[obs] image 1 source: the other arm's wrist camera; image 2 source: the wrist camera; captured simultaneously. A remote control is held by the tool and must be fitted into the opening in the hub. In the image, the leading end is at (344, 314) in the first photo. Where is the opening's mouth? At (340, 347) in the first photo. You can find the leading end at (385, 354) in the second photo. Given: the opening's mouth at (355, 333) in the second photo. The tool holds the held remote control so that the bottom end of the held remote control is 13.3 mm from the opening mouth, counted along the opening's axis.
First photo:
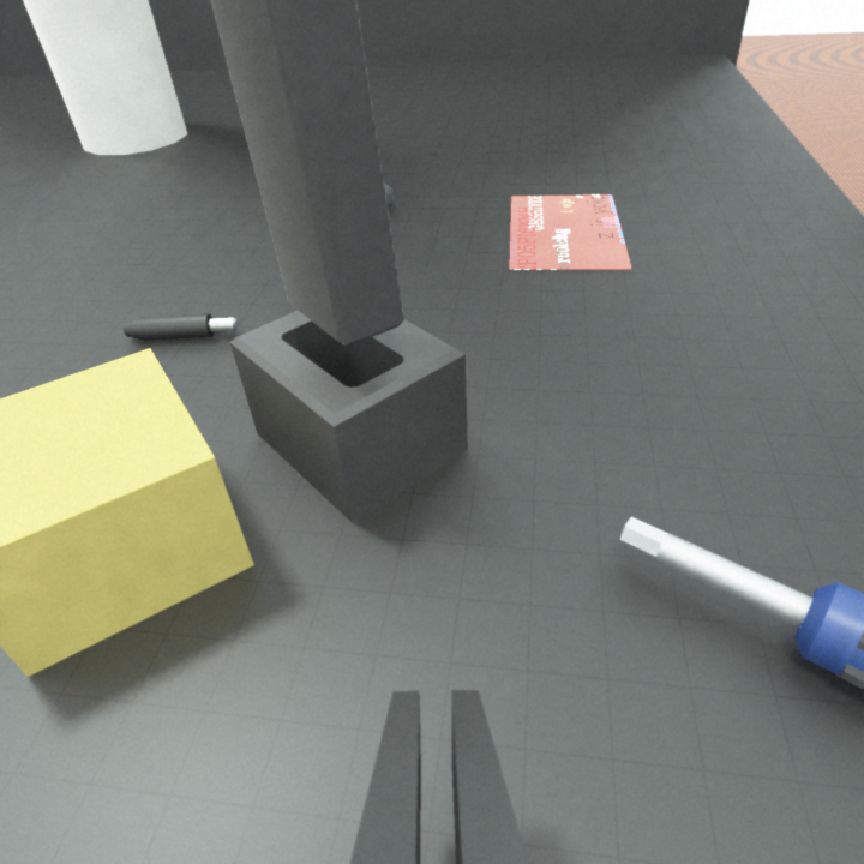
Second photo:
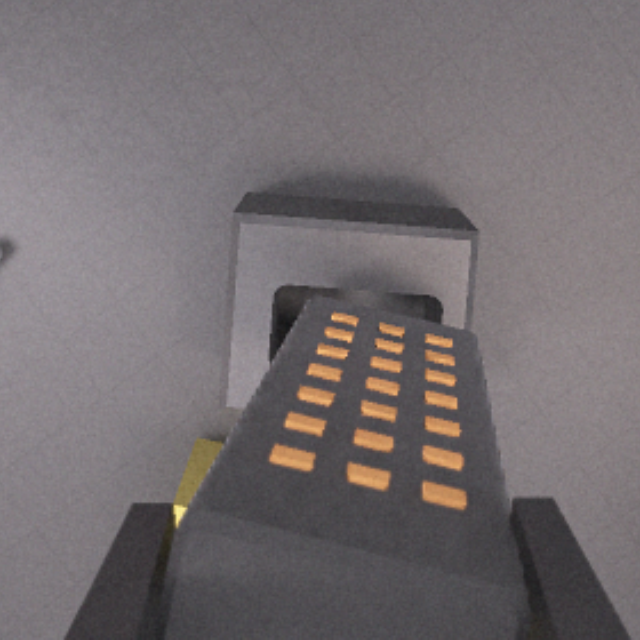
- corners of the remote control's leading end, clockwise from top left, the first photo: (293, 305), (342, 288), (401, 325), (347, 346)
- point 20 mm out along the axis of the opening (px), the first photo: (329, 284)
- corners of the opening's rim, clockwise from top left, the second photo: (274, 283), (444, 296), (437, 383), (267, 370)
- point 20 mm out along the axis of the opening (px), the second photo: (358, 360)
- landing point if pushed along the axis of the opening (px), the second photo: (381, 337)
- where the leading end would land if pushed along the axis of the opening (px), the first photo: (351, 356)
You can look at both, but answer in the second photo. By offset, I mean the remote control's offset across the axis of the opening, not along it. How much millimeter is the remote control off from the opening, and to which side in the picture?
5.6 mm to the right
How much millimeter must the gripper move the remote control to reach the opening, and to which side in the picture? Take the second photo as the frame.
5.6 mm to the left
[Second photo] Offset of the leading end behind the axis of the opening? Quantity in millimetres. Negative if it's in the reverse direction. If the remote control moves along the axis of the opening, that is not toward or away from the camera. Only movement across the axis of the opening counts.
1.7
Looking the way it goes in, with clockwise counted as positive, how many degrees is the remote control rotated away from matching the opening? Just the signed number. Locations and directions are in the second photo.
+8
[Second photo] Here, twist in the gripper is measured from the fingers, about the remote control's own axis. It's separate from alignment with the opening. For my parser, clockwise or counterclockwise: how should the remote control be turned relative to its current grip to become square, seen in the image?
counterclockwise
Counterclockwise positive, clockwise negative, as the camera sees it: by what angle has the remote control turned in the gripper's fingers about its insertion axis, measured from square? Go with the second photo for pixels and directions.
-13°
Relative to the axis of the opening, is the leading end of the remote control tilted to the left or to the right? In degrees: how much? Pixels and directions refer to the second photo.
6° right
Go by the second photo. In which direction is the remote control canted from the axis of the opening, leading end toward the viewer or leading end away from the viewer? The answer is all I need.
away
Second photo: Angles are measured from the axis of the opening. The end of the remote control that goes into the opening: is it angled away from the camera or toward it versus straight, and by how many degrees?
Away from the camera, 2°
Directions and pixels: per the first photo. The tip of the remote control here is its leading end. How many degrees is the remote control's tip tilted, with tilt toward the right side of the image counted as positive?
2°
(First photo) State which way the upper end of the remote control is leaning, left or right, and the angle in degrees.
Left, 2 degrees
